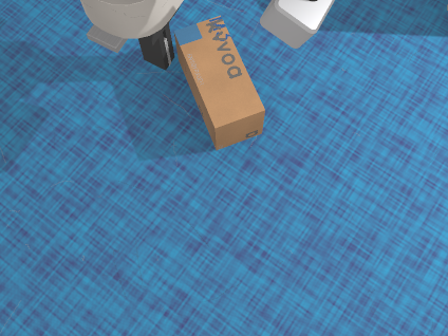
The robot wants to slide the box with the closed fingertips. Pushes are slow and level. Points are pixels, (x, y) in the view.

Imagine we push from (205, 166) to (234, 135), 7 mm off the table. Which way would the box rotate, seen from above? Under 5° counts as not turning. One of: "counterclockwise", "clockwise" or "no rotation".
counterclockwise
